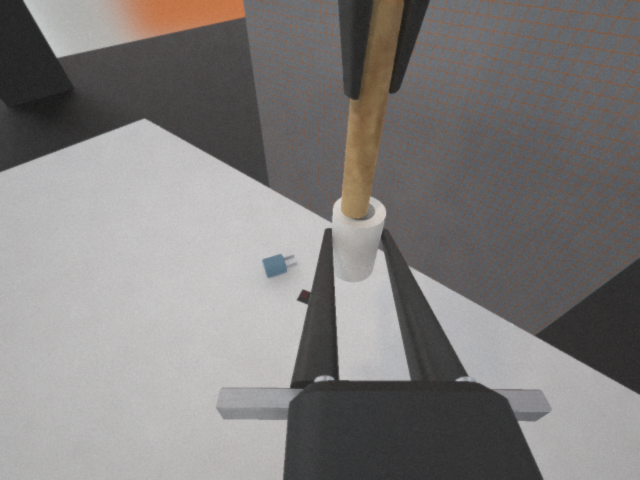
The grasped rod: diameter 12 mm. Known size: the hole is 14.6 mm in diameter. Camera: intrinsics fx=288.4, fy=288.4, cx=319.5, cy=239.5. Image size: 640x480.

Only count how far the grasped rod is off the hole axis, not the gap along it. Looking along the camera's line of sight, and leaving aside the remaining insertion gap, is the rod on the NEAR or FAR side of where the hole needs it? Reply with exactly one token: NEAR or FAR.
NEAR
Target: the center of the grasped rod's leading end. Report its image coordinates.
(353, 212)
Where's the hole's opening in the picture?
(359, 210)
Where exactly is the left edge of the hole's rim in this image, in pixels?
(343, 208)
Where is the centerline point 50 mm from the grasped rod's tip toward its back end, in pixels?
(369, 93)
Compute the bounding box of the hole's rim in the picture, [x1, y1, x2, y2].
[343, 200, 375, 220]
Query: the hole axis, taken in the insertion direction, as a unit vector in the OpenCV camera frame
[-0.02, 0.70, 0.71]
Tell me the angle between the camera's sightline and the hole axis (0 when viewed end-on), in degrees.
51 degrees
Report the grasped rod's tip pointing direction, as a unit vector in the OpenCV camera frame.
[-0.02, 0.70, 0.71]
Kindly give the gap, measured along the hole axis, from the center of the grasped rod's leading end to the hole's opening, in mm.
2.3 mm
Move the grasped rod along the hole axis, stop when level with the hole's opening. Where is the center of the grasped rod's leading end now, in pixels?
(353, 216)
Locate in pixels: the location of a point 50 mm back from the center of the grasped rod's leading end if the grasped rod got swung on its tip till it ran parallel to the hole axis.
(369, 93)
